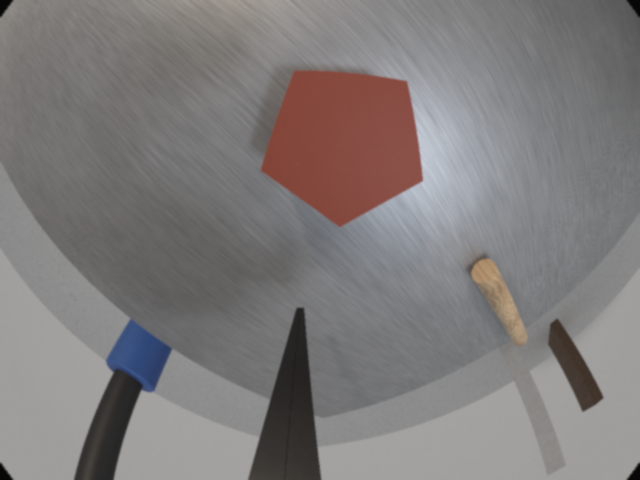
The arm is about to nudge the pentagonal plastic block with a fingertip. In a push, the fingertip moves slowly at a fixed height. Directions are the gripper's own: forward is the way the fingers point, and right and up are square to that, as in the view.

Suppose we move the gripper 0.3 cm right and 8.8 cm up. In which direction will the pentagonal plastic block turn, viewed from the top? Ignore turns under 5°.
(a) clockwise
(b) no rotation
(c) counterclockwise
a

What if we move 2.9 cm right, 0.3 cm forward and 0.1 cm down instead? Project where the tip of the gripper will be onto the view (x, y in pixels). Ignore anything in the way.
(352, 306)

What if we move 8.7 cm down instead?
(308, 377)

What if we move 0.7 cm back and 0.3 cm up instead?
(299, 315)

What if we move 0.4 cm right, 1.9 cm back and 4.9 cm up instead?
(298, 258)

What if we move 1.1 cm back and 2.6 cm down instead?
(302, 350)

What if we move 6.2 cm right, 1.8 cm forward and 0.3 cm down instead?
(401, 289)
